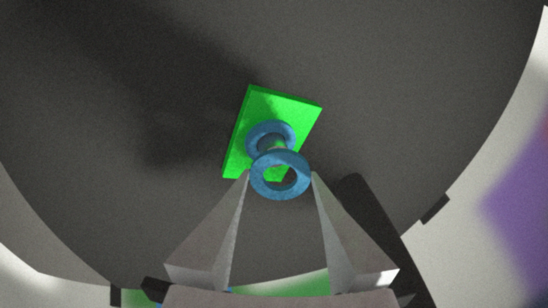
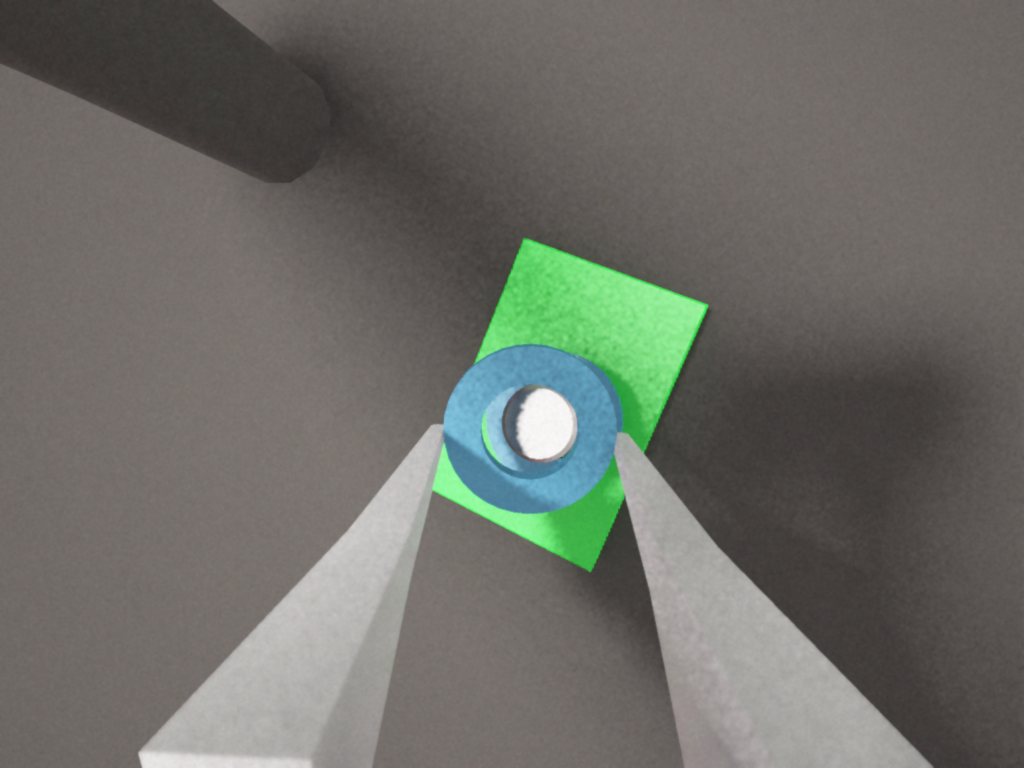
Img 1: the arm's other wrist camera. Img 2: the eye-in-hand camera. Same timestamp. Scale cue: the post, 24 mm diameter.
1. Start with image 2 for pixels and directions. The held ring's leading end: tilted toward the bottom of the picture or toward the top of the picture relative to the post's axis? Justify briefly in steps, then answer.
Leading end at (529, 426)
10 mm back along its center line: (530, 437)
If it were straight, that would be at (519, 429)
The difference has a component of 7.2 px toward the bottom of the picture
At about 3.9 px/mm, that's 7.2 / 3.9 = 1.8 mm
Its rear end leans asin(1.8 / 10) = 10° that way, so its leading end points toward the top of the picture
=> up
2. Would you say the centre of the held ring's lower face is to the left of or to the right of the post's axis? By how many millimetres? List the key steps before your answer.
Leading end at (529, 426), post at (538, 423)
Gap along the axis ≈ 16.6 mm
Pushed straight on, it lands at (543, 422)
Its miss has a component of 5.9 px right
Scale that way ≈ 3.24 px/mm
Offset = 5.9 / 3.24 = 1.8 mm
=> right, 1.8 mm
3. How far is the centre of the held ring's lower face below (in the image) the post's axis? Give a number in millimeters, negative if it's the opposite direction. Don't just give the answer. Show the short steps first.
Leading end at (529, 426), post at (538, 423)
Gap along the axis ≈ 16.6 mm
Pushed straight on, it lands at (543, 422)
Its miss has a component of 0.7 px toward the top of the picture
Scale that way ≈ 3.33 px/mm
Offset = 0.7 / 3.33 = 0.2 mm
=> -0.2
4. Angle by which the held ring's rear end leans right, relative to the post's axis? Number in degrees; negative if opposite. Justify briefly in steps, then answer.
Leading end at (529, 426)
10 mm back along its center line: (530, 437)
If it were straight, that would be at (519, 429)
The difference has a component of 10.3 px right
At about 3.76 px/mm, that's 10.3 / 3.76 = 2.7 mm
Its rear end leans asin(2.7 / 10) = 16° that way, so its leading end points left
=> 16
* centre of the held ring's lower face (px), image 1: (280, 173)
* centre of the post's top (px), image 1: (276, 158)
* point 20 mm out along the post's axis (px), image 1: (283, 176)
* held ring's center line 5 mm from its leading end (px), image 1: (280, 177)
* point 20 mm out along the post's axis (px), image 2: (519, 428)
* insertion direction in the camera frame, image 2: [0.29, 0.00, 0.96]
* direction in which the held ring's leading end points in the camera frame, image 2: [0.01, -0.19, 0.98]
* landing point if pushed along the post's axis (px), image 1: (274, 158)
